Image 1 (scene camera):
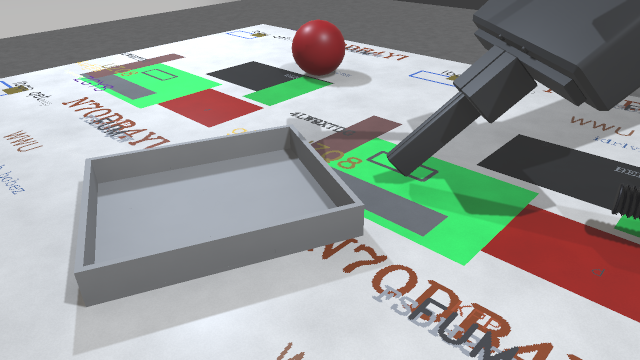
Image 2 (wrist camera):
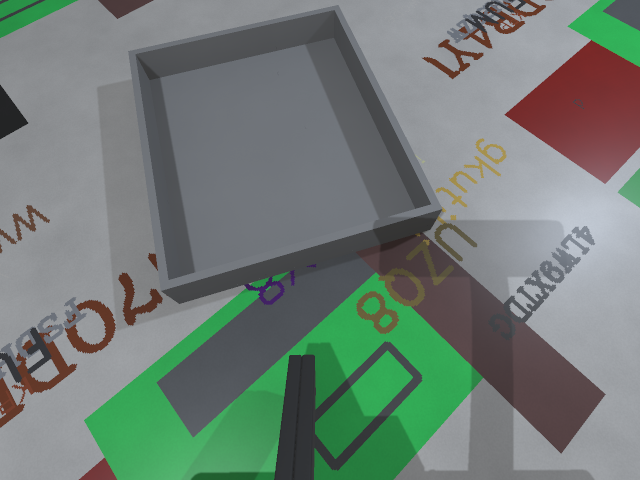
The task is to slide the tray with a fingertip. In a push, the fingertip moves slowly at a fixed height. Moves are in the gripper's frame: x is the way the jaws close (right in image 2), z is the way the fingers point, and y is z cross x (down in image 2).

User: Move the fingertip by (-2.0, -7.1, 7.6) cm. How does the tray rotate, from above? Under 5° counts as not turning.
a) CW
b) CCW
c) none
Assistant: c

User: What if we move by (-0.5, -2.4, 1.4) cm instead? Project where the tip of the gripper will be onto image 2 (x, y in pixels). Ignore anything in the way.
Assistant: (290, 304)
